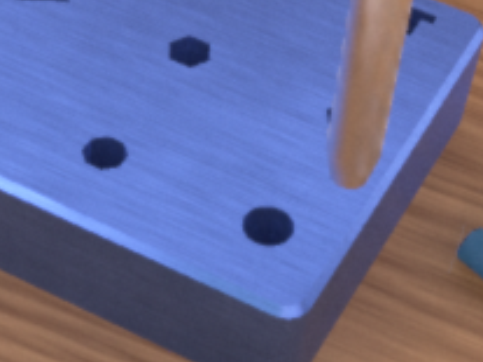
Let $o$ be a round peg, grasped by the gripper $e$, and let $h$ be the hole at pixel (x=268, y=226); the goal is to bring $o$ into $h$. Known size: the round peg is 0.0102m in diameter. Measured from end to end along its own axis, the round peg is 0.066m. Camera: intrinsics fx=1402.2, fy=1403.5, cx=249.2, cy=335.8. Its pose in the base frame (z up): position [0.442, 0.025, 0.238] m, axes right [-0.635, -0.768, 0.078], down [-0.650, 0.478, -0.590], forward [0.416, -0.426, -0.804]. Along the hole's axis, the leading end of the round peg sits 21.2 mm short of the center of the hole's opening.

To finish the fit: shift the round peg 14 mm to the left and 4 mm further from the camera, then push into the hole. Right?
Not yet. Swing the round peg's top 10° nearer to the camera, pivoting on its lower end. Then make that move, and push it straight in.
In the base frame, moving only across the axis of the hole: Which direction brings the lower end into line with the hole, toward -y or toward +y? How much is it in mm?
+y, 6 mm
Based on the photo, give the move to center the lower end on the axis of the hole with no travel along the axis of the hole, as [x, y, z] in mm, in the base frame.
[12.6, 6.3, 0.0]
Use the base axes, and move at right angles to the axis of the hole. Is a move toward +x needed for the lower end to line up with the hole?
yes
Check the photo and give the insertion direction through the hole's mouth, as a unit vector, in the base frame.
[0.00, 0.00, -1.00]
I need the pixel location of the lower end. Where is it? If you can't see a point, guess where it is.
(348, 177)
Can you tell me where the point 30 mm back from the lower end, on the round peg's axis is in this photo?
(374, 35)
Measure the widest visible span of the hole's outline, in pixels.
53 px
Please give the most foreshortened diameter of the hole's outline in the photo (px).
40 px
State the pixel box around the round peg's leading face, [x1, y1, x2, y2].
[329, 166, 367, 189]
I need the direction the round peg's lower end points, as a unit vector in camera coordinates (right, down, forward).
[-0.10, 0.72, 0.69]
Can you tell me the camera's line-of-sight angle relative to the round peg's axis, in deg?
54°
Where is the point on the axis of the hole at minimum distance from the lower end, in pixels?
(278, 151)
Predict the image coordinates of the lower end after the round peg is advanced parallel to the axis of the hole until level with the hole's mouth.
(333, 251)
